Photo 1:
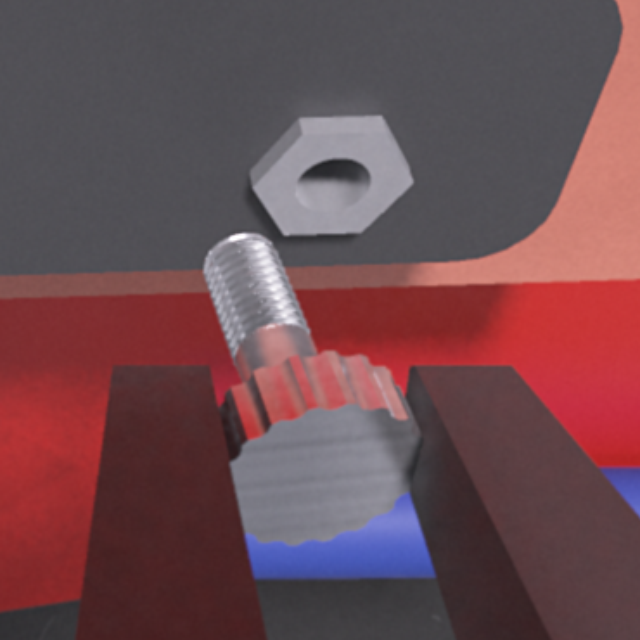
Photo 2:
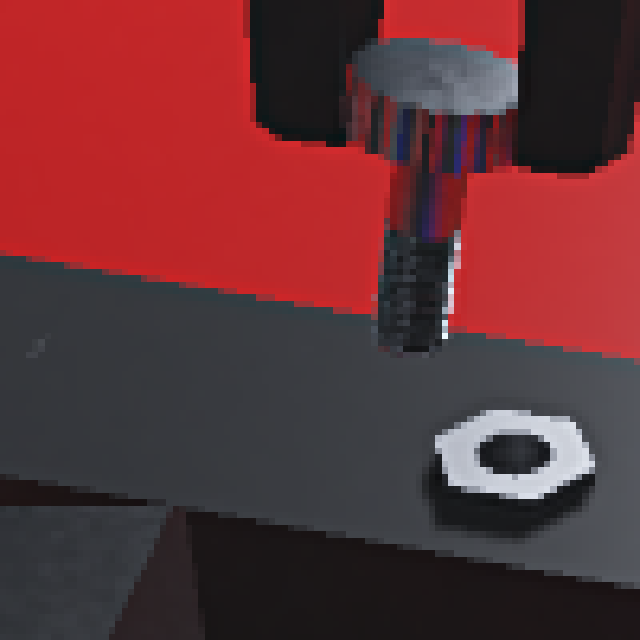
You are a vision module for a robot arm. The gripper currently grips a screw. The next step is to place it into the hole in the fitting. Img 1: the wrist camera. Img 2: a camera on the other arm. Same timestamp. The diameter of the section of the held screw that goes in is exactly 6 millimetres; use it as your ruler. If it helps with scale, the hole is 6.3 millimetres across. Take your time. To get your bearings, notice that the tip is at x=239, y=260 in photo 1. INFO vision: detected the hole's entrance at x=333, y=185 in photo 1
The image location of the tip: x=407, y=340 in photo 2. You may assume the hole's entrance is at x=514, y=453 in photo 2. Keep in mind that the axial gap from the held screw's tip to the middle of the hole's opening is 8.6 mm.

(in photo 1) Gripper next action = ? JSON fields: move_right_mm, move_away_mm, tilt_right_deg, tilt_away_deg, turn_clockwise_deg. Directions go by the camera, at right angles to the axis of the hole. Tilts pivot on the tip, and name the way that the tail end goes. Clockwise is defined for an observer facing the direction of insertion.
{"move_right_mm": 8.5, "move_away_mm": 2.9, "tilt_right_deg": -8, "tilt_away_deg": 5, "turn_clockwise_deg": 0}
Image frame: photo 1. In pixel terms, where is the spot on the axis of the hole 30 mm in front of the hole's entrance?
x=402, y=491
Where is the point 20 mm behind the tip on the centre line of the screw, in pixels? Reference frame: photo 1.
x=309, y=448
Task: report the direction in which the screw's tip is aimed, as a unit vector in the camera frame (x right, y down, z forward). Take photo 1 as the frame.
[-0.15, -0.70, 0.70]
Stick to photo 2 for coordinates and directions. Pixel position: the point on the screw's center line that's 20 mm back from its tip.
x=439, y=108
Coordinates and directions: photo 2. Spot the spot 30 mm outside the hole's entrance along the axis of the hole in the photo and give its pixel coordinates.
x=511, y=119
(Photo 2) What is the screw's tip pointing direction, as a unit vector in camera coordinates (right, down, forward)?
[-0.20, 0.85, 0.48]
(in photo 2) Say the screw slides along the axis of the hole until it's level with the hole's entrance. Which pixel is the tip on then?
x=410, y=430
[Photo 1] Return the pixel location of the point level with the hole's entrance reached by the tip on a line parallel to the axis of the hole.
x=226, y=183
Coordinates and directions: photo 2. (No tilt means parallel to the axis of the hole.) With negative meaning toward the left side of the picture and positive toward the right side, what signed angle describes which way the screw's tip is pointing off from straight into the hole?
-8°
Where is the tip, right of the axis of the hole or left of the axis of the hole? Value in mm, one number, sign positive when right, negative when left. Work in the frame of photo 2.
-8.2
